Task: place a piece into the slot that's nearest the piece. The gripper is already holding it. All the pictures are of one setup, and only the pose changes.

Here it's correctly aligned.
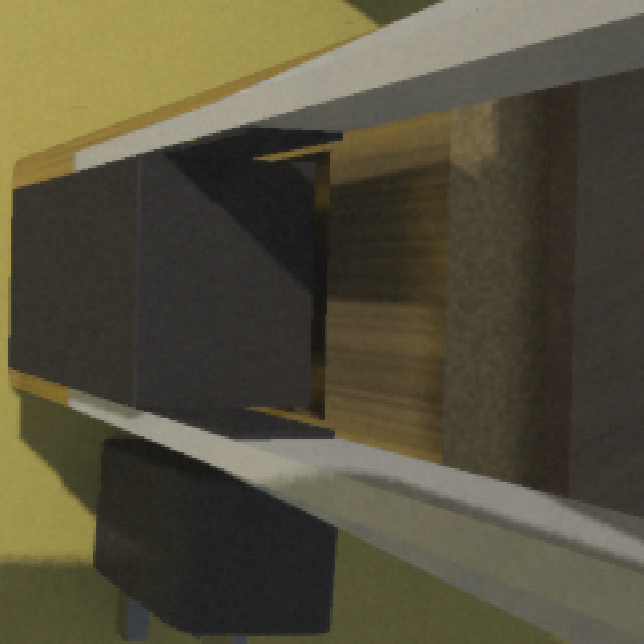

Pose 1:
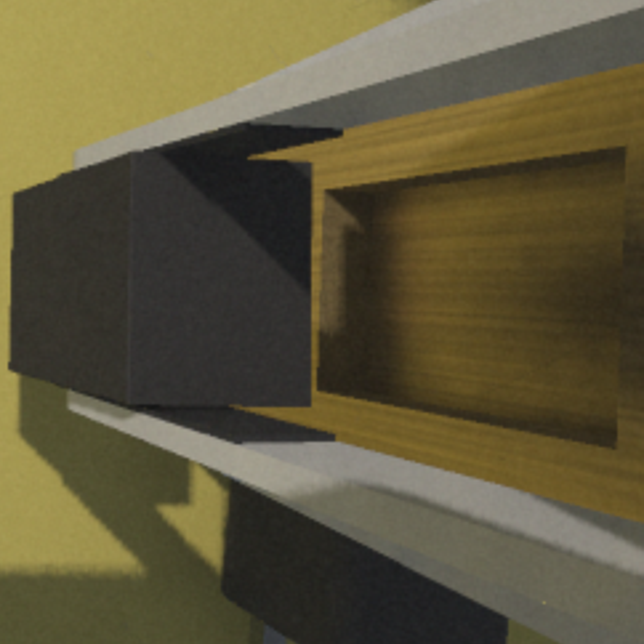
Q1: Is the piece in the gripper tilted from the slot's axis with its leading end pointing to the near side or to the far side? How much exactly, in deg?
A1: 0.0°
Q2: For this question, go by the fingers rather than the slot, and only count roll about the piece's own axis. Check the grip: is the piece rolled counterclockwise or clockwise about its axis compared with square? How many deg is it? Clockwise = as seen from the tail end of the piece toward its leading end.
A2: 2.0° counterclockwise
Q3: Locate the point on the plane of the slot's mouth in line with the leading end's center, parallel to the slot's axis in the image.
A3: [362, 291]

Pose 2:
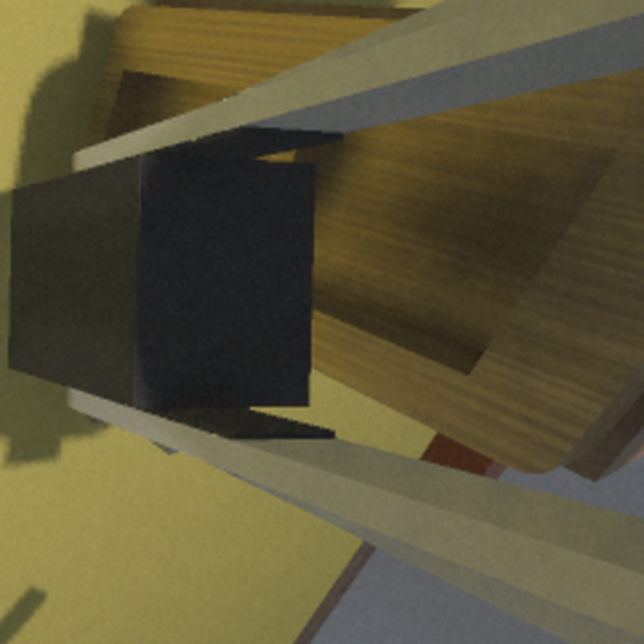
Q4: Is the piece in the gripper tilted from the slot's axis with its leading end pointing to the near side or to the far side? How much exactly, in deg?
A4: 12.1° to the near side
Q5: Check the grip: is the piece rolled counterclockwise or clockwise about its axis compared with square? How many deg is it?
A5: 0.0°
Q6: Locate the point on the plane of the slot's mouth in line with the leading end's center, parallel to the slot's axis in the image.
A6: [333, 260]

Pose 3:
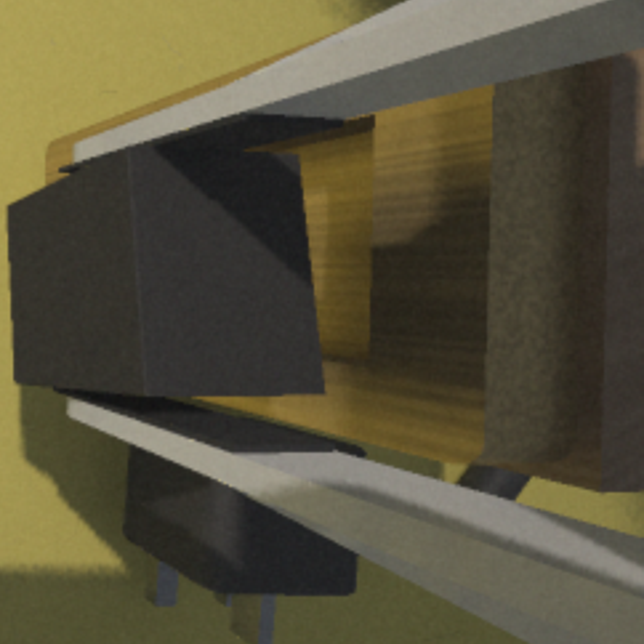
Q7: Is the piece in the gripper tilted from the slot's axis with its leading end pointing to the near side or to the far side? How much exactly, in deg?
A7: 0.0°
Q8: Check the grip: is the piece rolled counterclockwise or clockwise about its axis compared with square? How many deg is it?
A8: 7.7° counterclockwise
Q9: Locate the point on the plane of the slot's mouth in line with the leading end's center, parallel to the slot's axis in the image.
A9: [277, 286]
